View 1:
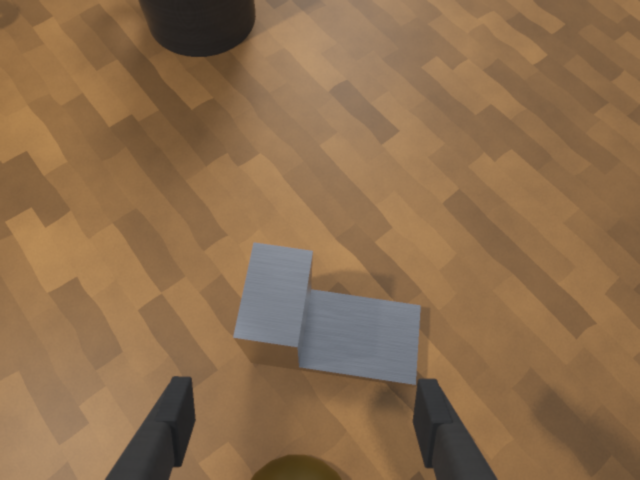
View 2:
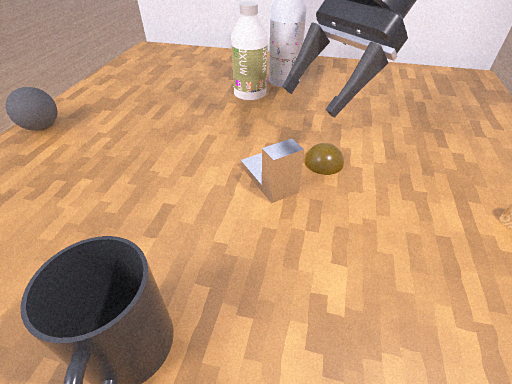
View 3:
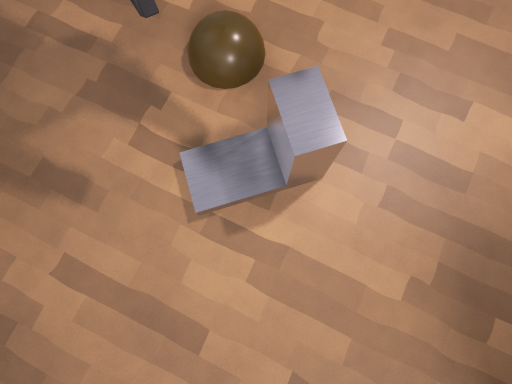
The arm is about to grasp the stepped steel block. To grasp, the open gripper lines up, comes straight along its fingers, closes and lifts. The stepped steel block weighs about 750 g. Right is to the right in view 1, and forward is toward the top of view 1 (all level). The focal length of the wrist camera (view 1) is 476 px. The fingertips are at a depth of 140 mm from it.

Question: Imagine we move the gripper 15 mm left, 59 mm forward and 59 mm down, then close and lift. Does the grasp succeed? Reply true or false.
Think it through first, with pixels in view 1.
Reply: Open fingertips: (201, 271) and (344, 273)
Their height above the table: 48 mm
Way in: clear.
The fingers overlap it by 34 mm from their tips.
Width at the pads: 26 mm
Once gripped, the pads press on it head-on.
Weight: about 750 g
Center of mass: (303, 320)
The pads can hold that.
Answer: true
